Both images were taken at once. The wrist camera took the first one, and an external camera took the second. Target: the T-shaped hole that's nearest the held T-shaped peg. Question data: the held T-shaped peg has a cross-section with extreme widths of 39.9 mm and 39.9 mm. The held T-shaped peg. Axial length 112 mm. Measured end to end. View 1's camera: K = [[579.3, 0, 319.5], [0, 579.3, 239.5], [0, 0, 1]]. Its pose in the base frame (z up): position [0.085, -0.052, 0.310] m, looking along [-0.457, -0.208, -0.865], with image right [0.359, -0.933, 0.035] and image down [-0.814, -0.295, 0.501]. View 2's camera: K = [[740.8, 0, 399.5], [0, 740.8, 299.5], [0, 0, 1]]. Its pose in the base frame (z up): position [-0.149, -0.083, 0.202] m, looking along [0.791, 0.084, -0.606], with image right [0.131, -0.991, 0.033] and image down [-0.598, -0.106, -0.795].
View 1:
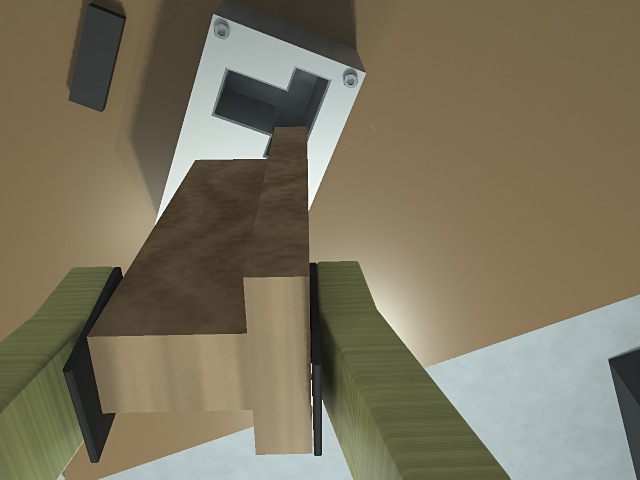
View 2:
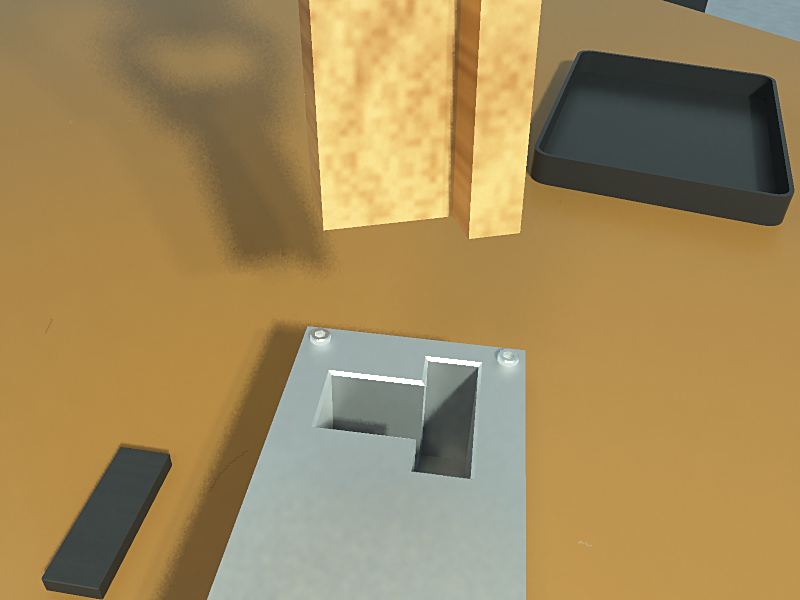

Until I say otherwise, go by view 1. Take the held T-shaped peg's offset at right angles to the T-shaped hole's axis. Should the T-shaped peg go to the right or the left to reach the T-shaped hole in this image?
The right

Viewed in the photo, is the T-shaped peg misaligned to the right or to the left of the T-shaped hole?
Left

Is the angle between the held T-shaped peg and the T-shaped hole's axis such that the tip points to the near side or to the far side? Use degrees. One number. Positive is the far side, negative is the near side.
6

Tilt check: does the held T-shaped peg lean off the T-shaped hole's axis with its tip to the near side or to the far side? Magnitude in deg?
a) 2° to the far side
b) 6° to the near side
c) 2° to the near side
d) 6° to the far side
d
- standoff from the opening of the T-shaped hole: 70.3 mm
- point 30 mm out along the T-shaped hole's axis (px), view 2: (402, 326)
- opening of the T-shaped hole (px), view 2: (398, 406)
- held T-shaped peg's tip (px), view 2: (404, 204)

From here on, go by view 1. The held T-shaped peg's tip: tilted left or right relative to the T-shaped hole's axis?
right

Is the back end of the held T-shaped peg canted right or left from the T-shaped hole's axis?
left
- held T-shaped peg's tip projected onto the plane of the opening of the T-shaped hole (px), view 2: (395, 420)

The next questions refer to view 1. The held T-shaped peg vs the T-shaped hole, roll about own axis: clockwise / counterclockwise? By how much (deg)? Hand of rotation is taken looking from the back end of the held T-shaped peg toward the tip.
counterclockwise, 21°

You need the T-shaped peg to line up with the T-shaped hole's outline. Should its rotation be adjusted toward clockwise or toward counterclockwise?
It should be adjusted toward clockwise.
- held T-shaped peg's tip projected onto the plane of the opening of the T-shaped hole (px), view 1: (262, 119)
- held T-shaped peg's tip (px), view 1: (252, 182)

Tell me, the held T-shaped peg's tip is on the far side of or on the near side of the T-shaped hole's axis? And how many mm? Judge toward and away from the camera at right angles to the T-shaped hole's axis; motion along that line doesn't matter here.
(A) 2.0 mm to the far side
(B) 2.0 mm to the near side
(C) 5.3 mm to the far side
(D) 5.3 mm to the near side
C

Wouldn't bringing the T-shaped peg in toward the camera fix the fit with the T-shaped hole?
Yes
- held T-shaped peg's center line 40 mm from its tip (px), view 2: (405, 19)
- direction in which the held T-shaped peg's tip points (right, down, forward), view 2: [0.00, 0.85, 0.53]
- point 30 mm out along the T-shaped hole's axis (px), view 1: (263, 131)
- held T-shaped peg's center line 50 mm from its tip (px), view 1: (238, 238)
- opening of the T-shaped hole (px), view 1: (266, 109)

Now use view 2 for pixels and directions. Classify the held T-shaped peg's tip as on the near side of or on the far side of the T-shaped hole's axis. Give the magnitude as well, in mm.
near side, 5.4 mm

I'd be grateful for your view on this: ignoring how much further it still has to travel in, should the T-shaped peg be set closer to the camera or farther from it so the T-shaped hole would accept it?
farther

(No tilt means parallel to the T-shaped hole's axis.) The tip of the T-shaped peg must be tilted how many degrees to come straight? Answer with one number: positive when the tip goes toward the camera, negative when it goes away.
-6°

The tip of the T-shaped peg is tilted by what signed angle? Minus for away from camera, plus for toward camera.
+6°
